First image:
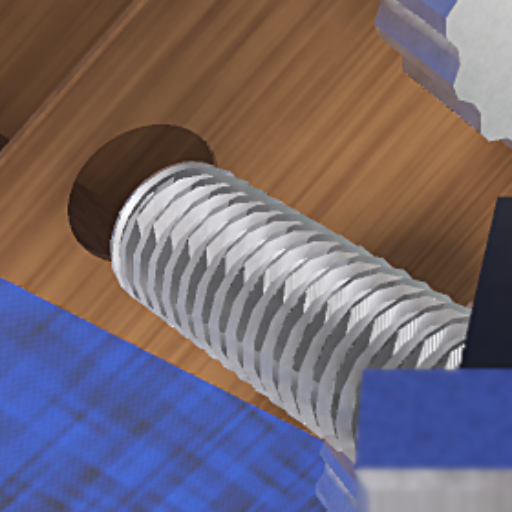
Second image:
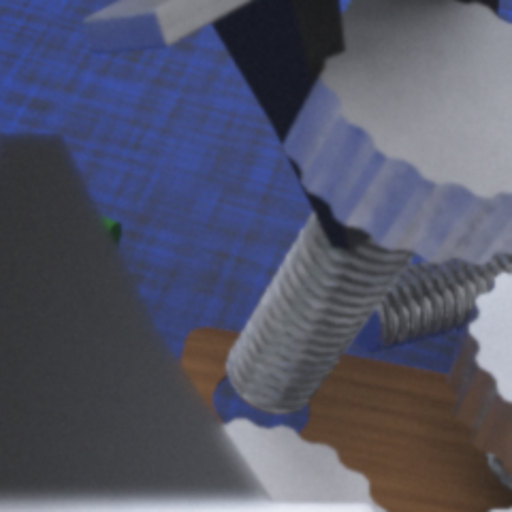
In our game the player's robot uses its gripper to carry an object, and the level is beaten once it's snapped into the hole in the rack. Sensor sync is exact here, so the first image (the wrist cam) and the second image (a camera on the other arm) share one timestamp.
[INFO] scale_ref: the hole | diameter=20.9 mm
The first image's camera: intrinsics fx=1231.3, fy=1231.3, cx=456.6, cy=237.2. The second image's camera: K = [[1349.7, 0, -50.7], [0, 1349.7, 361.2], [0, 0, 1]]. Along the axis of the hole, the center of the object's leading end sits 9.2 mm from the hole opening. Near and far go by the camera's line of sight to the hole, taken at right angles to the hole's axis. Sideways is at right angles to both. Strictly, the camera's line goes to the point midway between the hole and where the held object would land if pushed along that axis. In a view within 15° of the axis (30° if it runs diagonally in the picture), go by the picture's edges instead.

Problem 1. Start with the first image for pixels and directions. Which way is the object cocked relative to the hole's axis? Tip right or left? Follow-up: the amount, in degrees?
Left, 11°

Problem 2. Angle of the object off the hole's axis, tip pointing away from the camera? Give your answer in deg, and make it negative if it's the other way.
2

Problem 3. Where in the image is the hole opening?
(146, 195)

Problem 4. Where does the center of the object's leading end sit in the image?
(176, 231)

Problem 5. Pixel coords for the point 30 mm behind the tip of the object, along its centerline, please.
(327, 330)

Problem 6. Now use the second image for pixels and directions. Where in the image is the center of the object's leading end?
(269, 377)

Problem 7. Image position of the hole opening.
(261, 403)

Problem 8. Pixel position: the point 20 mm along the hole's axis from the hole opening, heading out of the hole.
(277, 344)

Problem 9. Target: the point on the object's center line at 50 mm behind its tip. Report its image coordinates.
(369, 224)

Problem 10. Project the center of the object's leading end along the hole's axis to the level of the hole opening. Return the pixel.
(261, 403)

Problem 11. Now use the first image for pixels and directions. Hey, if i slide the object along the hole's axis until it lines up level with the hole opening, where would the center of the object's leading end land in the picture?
(146, 195)
